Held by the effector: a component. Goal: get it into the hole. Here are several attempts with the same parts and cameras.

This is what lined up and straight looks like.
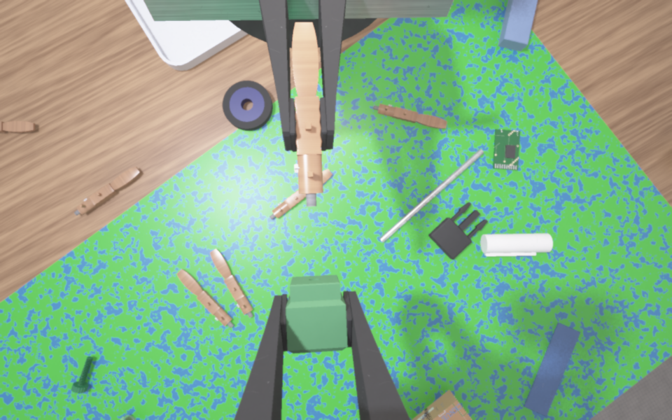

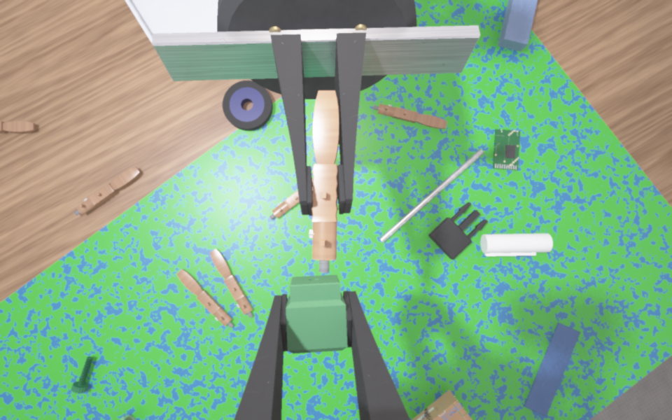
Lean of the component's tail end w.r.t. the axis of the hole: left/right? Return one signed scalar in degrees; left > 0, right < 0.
-3.3

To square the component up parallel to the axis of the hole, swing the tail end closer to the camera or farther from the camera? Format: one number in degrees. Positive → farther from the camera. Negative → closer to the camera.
-0.4

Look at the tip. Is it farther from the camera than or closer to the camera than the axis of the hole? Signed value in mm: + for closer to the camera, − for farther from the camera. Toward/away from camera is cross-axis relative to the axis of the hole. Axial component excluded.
0
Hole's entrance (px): (314, 279)
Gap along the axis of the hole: 2 mm

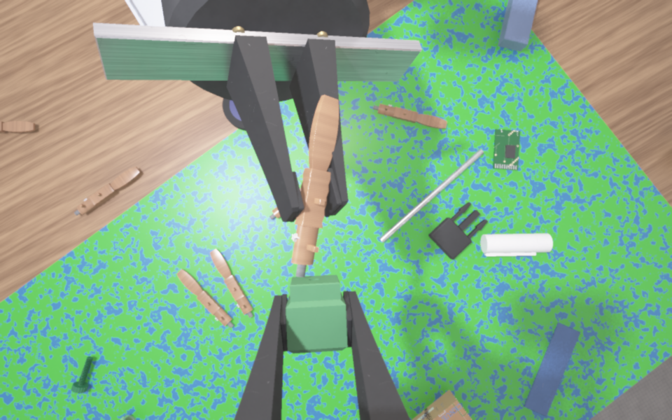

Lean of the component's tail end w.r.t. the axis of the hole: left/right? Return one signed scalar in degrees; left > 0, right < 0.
-11.9
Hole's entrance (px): (314, 279)
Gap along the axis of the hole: 1 mm

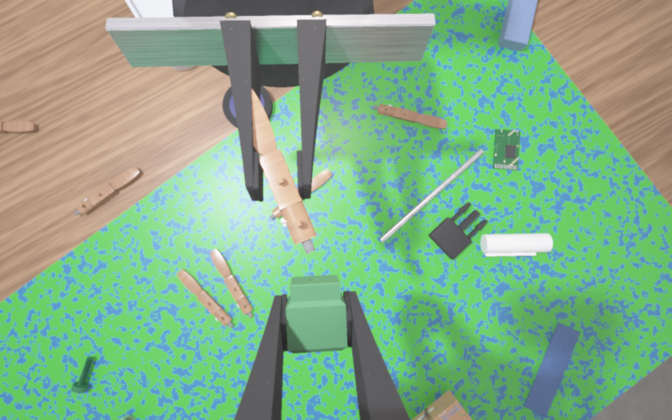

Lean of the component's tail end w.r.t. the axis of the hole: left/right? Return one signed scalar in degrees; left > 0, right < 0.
20.5

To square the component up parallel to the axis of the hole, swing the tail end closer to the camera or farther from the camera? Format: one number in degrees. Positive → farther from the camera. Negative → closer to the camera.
-4.0

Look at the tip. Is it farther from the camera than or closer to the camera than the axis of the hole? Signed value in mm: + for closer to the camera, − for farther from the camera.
-1
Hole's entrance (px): (314, 279)
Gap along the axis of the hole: 10 mm

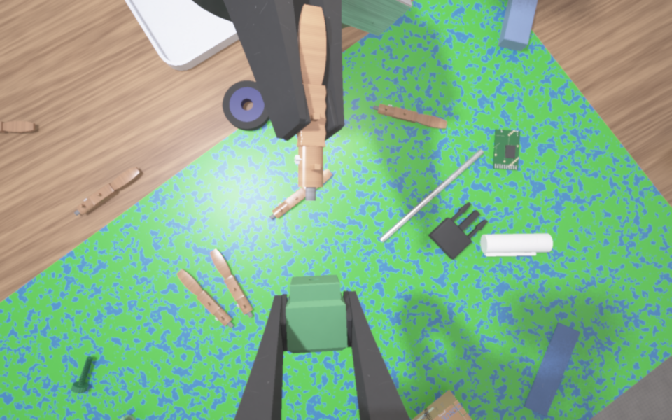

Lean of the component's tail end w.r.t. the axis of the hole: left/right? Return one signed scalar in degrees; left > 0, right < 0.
-2.9

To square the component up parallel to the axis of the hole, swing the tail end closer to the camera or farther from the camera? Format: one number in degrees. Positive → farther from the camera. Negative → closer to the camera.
1.0

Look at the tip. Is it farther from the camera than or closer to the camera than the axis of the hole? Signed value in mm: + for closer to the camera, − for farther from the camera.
7
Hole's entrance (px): (314, 279)
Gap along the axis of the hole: 29 mm

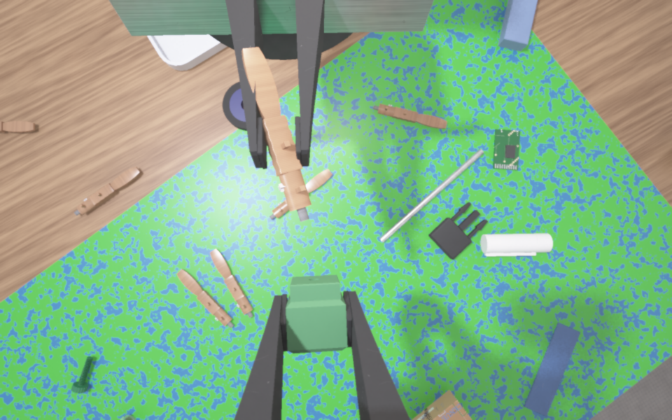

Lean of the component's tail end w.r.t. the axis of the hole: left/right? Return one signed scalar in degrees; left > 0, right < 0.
15.3

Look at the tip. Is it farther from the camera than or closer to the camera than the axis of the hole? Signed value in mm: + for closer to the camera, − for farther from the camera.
-3
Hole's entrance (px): (314, 279)
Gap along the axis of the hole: 22 mm
